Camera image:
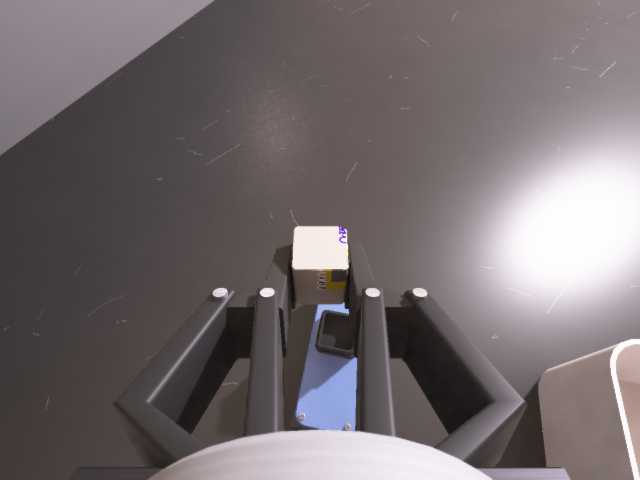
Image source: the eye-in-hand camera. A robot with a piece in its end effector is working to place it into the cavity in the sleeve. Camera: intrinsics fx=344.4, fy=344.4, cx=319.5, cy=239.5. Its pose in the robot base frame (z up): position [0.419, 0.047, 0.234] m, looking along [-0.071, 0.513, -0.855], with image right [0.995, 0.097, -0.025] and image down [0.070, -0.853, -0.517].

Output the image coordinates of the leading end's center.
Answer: [319, 283]
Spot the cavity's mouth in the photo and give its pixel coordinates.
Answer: [338, 330]
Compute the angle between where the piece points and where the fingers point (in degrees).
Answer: 69 deg
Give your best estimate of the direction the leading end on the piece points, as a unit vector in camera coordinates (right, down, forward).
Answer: [0.00, 0.62, 0.79]
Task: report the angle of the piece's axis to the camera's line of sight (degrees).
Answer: 31 deg
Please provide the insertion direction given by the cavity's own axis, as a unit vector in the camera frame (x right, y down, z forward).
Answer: [0.05, 0.39, 0.92]
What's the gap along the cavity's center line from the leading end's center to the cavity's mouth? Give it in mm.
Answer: Can't tell exactly when looking along the axis: roughly 71 to 95 mm. A side view would help.
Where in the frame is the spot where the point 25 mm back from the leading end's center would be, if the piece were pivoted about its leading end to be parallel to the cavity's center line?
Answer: [316, 264]
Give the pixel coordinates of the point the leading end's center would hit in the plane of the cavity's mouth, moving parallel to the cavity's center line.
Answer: [327, 319]
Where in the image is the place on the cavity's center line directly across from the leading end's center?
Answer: [337, 300]
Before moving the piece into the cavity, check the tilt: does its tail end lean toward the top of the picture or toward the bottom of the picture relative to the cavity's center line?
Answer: up
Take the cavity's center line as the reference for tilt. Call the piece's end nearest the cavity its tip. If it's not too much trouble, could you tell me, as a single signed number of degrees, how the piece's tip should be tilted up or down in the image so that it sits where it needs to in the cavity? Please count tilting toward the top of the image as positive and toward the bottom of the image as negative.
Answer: +15°
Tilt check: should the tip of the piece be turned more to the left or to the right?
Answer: right
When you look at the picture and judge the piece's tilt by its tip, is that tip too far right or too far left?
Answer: The tip is too far left.
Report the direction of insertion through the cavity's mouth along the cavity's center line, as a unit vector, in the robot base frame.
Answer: [0.02, 0.14, -0.99]
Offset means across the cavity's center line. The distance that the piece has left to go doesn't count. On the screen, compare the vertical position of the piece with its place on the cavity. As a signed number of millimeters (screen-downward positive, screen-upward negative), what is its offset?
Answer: -7 mm
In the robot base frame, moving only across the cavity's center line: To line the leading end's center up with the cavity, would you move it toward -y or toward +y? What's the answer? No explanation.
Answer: -y
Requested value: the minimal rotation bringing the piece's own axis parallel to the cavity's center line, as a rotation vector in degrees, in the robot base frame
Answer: [15, -2, 0]
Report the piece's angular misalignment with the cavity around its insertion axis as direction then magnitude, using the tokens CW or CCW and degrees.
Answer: CCW 12
